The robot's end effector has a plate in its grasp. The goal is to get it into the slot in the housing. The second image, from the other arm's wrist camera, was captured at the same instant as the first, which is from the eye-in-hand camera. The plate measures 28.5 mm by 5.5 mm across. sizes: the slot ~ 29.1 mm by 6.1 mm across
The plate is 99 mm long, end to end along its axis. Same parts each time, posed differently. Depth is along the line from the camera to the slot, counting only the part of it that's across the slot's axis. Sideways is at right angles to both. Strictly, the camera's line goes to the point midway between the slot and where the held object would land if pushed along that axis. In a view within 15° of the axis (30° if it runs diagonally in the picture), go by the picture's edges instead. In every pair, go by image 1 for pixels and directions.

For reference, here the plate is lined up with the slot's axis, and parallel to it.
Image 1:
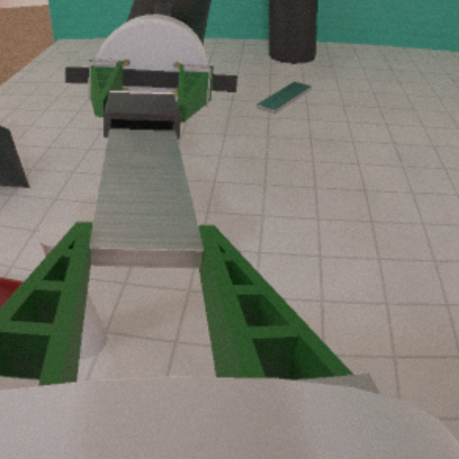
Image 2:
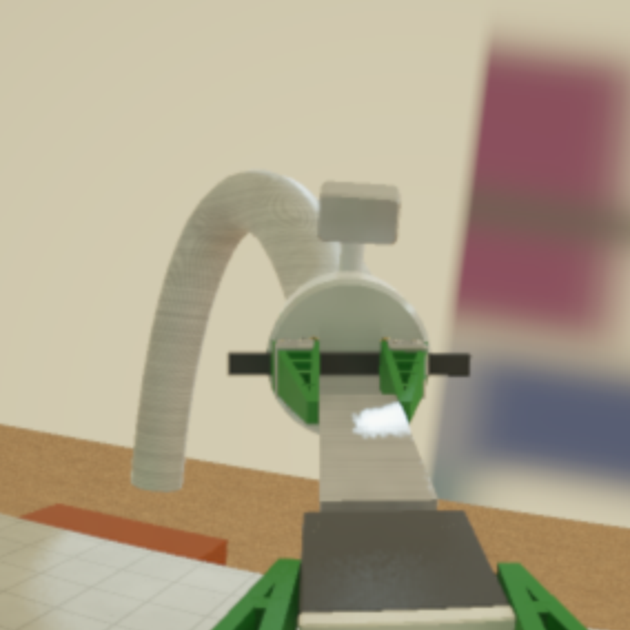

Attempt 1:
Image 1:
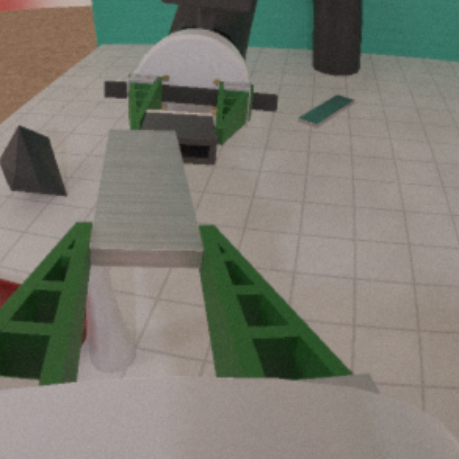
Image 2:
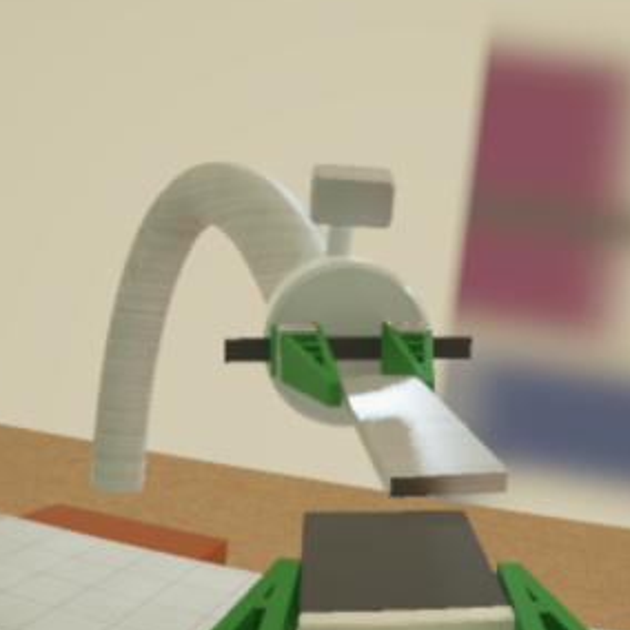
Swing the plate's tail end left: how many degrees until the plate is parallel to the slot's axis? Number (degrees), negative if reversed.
+5.2
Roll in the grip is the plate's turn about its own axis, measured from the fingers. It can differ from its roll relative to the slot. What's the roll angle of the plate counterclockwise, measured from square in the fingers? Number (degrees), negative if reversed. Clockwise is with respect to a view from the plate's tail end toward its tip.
0.0
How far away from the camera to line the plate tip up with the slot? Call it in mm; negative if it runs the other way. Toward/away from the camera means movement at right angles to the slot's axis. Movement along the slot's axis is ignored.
+7.1
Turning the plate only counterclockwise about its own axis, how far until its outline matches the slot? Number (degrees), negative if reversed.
0.0
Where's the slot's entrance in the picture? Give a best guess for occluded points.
(177, 150)
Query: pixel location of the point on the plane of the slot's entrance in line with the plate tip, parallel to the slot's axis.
(143, 130)
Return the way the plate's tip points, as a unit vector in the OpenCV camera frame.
[-0.03, -0.34, 0.94]

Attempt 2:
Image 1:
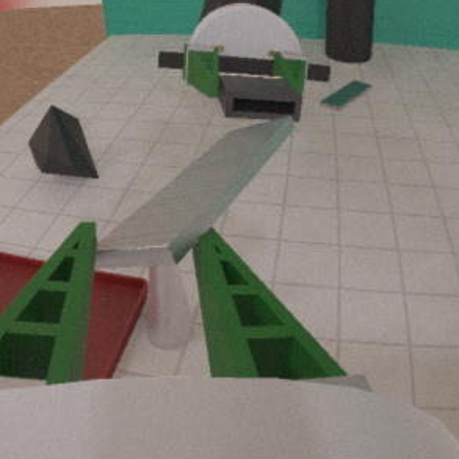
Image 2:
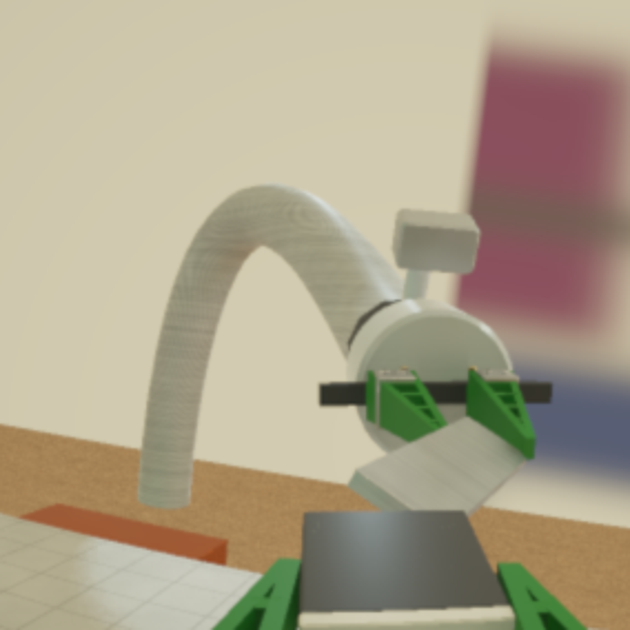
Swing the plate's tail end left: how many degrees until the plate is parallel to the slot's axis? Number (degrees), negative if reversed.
-29.1
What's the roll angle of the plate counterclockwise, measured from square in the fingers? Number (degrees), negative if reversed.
+28.9
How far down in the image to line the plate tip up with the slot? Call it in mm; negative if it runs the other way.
-3.7
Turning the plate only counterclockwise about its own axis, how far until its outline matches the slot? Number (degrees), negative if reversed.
-26.5
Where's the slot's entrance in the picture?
(264, 106)
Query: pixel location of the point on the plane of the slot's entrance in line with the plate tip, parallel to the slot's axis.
(252, 114)
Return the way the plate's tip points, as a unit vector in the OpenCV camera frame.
[0.52, -0.37, 0.77]

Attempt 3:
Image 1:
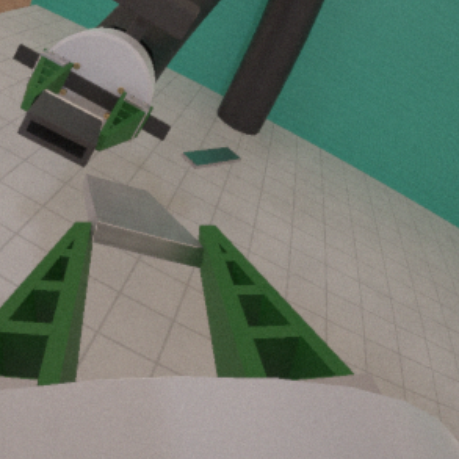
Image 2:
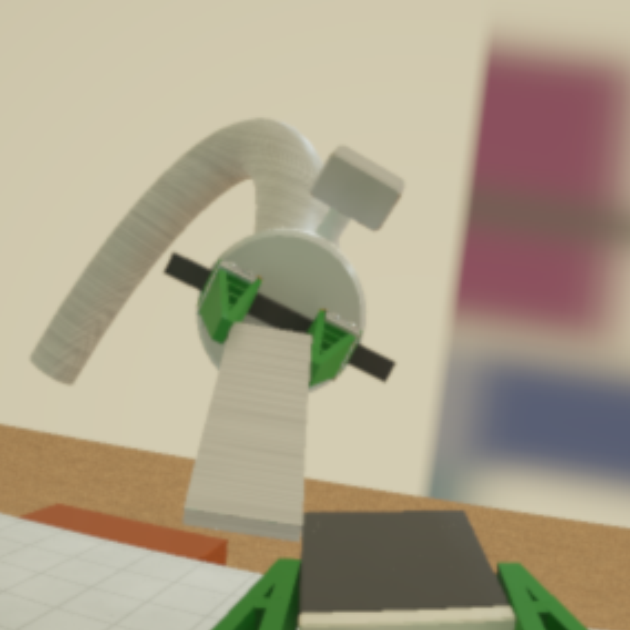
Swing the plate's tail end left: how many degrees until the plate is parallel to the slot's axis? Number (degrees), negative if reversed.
+2.9
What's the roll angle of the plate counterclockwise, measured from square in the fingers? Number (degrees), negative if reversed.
-14.6
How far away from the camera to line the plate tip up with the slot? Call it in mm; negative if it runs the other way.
-10.1
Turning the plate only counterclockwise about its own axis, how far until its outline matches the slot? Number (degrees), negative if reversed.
-11.1
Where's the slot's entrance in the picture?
(56, 139)
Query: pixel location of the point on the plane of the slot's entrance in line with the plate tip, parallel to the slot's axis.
(116, 177)
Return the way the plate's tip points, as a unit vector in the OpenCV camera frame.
[-0.16, -0.07, 0.98]

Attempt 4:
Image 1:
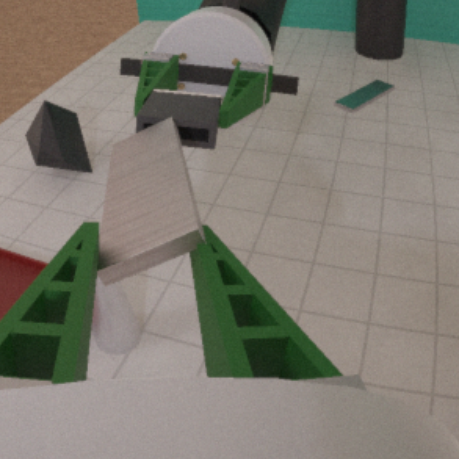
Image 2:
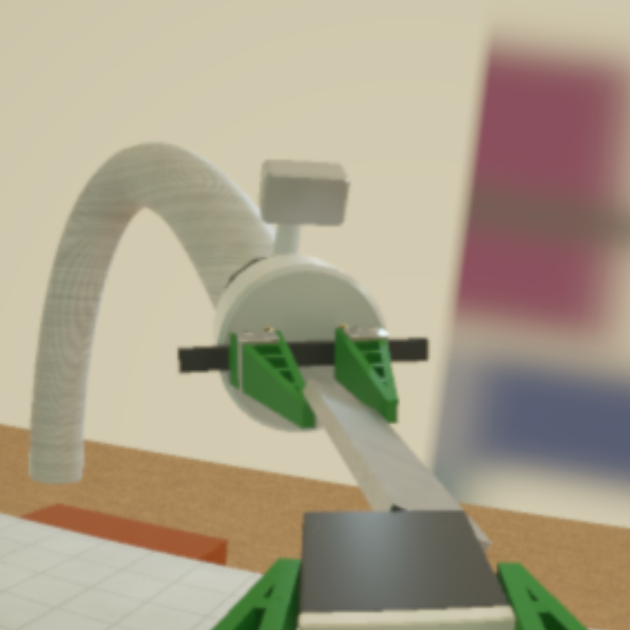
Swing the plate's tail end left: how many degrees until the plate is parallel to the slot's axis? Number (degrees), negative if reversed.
+9.6
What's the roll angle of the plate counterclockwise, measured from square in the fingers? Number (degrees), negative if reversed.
+28.2
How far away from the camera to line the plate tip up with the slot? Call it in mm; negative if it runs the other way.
-6.0
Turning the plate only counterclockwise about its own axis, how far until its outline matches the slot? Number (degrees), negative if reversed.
-28.2
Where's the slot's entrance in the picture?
(175, 132)
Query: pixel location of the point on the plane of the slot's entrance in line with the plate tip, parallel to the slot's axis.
(146, 132)
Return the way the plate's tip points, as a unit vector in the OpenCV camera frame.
[-0.03, -0.34, 0.94]

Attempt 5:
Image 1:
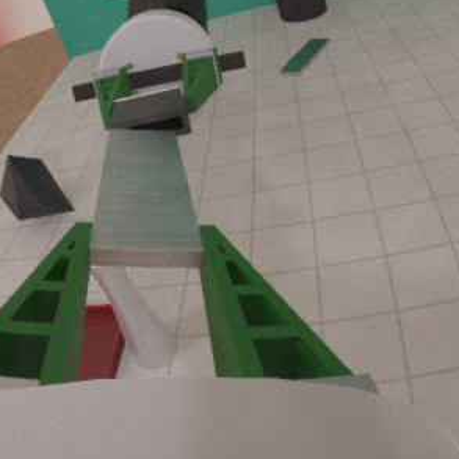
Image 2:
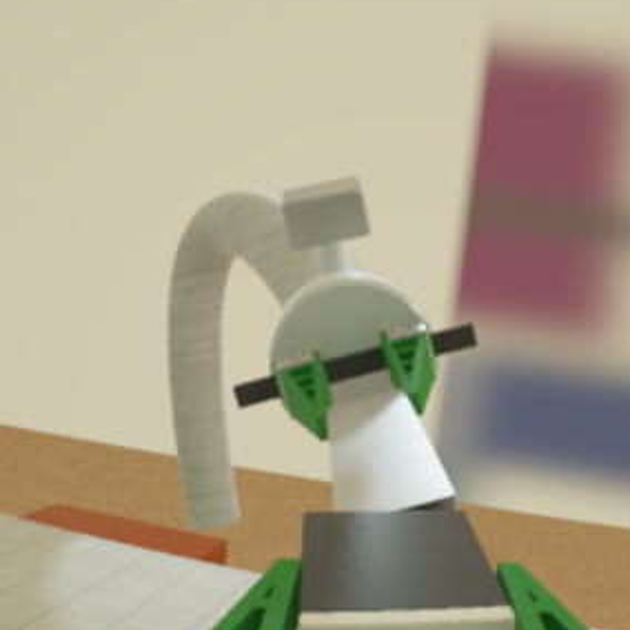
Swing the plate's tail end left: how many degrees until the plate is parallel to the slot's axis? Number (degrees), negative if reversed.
+0.6
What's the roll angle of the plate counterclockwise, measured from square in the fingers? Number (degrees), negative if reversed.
0.0
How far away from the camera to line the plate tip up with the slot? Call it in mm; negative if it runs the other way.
-0.5
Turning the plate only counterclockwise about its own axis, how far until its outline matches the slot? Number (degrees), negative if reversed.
+15.4
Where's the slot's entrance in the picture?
(150, 129)
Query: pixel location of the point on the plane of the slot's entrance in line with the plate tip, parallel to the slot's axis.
(142, 130)
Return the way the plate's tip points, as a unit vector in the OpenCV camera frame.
[-0.03, -0.34, 0.94]
